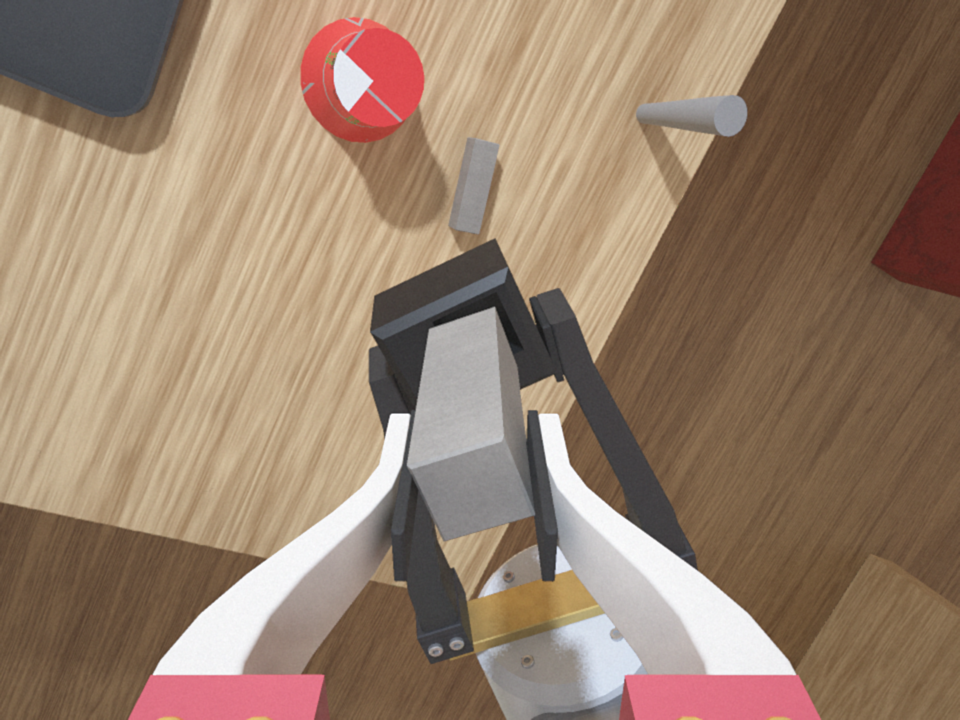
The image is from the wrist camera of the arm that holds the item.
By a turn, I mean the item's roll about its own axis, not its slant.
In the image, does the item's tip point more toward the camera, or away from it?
Away
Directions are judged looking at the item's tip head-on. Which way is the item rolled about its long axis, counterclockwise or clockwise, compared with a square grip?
Clockwise
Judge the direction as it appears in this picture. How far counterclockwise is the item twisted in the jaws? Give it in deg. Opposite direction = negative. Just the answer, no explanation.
20
